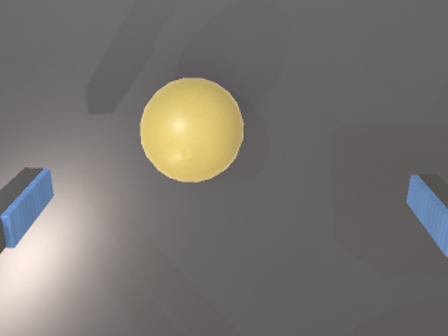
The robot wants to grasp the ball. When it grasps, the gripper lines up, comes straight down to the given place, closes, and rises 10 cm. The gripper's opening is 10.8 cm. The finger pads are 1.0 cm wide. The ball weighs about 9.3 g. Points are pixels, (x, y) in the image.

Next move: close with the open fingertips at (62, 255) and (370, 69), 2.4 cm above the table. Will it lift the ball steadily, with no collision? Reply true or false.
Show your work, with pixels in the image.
Way in: clear.
The fingers overlap it by 0.6 cm from their tips.
They meet a corner or a slope.
That's too steep for friction to hold.
Answer: false
